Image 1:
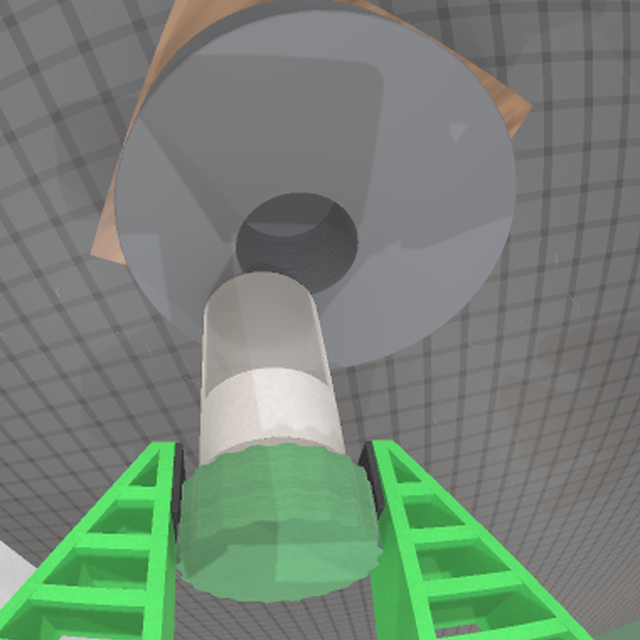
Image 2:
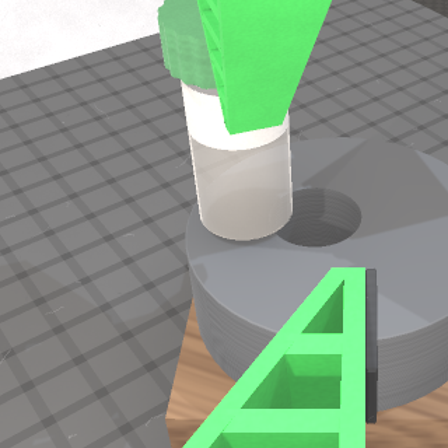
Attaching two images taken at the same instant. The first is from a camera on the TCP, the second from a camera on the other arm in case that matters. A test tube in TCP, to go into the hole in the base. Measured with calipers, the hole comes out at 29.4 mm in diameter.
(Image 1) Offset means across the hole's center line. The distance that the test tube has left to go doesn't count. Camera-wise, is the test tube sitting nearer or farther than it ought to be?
farther
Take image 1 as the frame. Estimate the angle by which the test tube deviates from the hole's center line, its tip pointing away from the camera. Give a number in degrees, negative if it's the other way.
0
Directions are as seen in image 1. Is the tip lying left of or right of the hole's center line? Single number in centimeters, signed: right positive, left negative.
-1.2
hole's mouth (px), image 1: (297, 247)
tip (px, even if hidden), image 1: (260, 315)
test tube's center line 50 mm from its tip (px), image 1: (274, 481)
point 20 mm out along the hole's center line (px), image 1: (308, 298)
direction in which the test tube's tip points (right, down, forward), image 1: [0.00, -0.73, 0.69]
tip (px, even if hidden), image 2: (246, 212)
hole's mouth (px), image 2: (315, 216)
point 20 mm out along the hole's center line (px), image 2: (314, 164)
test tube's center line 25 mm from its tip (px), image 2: (240, 146)
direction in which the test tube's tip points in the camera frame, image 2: [-0.02, 0.79, 0.61]
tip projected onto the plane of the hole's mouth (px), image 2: (247, 215)
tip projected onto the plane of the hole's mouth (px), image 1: (260, 312)
